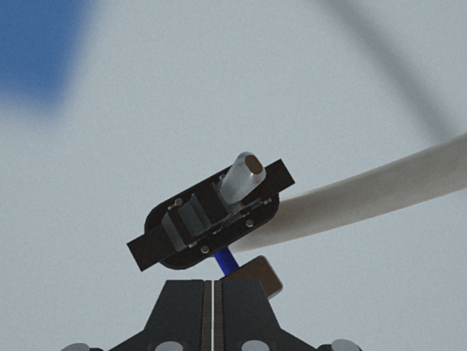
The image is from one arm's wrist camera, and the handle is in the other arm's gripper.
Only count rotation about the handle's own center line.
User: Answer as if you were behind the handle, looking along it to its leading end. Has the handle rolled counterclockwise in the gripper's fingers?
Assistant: no
